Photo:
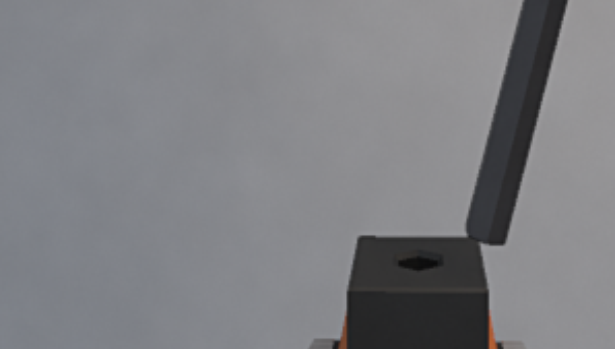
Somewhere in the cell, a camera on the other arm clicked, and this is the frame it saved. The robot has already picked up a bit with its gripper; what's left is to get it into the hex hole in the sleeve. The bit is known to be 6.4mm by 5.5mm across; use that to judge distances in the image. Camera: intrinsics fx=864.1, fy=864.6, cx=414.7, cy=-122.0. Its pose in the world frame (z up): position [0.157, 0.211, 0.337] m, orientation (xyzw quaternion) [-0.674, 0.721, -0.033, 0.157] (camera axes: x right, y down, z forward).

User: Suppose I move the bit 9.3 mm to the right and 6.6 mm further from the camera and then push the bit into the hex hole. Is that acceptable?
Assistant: No. That move goes the wrong way. Tilt the bit's back end 15 degrees to the left, pivoting on its tip. Move the bit 9.3 mm to the left and 6.6 mm further from the camera. Then push it straight in.
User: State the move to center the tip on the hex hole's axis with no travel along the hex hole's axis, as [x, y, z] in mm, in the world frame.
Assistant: [1.9, 10.0, -5.0]
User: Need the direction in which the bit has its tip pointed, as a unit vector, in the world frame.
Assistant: [-0.93, 0.33, -0.17]
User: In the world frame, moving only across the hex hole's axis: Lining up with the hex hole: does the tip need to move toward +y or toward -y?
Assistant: +y
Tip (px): (484, 237)
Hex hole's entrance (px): (418, 259)
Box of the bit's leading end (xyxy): [464, 228, 504, 247]
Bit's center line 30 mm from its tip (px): (539, 24)
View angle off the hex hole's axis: 69 degrees
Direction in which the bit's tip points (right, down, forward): [-0.26, 0.97, -0.04]
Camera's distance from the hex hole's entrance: 13.7 cm
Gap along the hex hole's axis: 5.7 mm
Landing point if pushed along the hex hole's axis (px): (484, 279)
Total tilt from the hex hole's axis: 15 degrees
